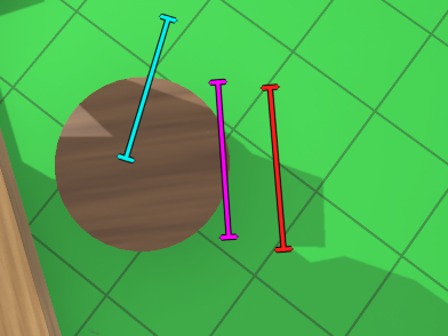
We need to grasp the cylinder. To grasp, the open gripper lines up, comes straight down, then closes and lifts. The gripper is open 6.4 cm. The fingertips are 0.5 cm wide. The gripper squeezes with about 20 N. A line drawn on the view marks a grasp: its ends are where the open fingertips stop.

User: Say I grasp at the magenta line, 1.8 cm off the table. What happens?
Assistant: It slips out as the fingers close.
